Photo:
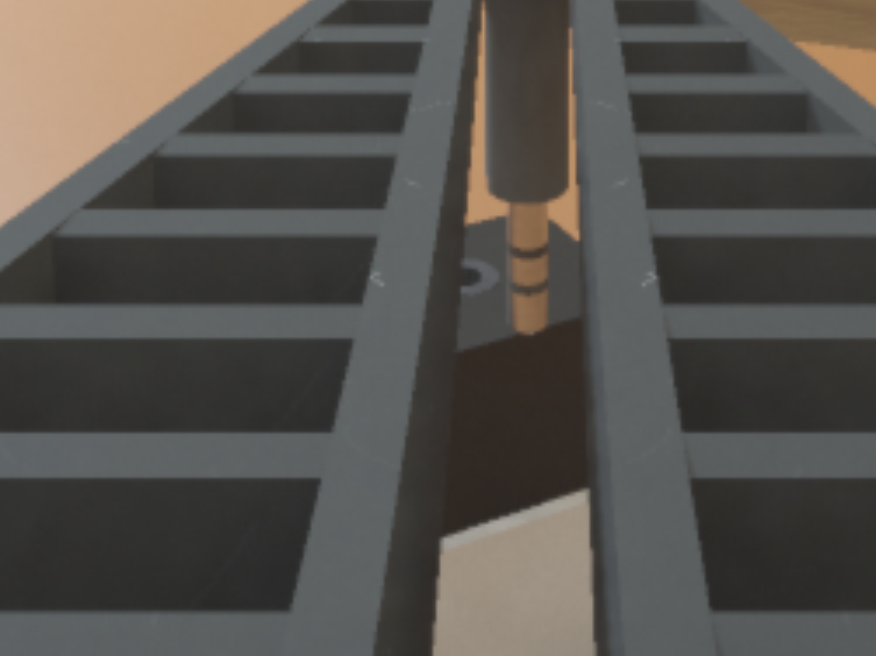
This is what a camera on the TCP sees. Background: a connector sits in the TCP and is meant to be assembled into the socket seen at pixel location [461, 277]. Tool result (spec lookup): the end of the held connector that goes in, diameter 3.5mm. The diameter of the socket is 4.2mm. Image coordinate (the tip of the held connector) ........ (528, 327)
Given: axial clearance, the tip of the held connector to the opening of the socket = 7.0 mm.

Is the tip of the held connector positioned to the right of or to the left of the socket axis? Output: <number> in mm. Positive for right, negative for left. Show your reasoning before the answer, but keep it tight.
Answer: Tip at (528, 327), socket at (461, 277)
Gap along the axis ≈ 7.0 mm
Pushed straight in, it lands at (528, 398)
Its miss has a component of 65.2 px right
Scale that way ≈ 10.35 px/mm
Offset = 65.2 / 10.35 = 6.3 mm
Answer: 6.3

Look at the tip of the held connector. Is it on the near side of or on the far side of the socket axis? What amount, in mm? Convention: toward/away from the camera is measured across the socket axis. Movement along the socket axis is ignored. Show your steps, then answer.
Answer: Tip at (528, 327), socket at (461, 277)
Gap along the axis ≈ 7.0 mm
Pushed straight in, it lands at (528, 398)
Its miss has a component of 121.9 px to the near side
Scale that way ≈ 5.42 px/mm
Offset = 121.9 / 5.42 = 22.5 mm
Answer: near side, 22.5 mm

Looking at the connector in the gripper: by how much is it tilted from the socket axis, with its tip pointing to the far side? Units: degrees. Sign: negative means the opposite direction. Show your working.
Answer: Tip at (528, 327)
30 mm back along its center line: (527, 13)
If it were straight, that would be at (527, 7)
The difference has a component of 5.7 px to the near side
At about 3.95 px/mm, that's 5.7 / 3.95 = 1.4 mm
Its back end leans asin(1.4 / 30) = 3° that way, so its tip points to the far side
Answer: 3

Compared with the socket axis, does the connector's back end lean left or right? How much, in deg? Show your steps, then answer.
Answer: Tip at (528, 327)
30 mm back along its center line: (527, 13)
If it were straight, that would be at (527, 7)
The difference has a component of 0.8 px left
At about 11.67 px/mm, that's 0.8 / 11.67 = 0.1 mm
Its back end leans asin(0.1 / 30) = 0° that way
Answer: 0 deg
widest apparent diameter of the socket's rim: 40 px
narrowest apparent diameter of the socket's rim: 20 px
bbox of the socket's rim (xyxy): [441, 267, 482, 287]
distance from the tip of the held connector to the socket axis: 23.4 mm
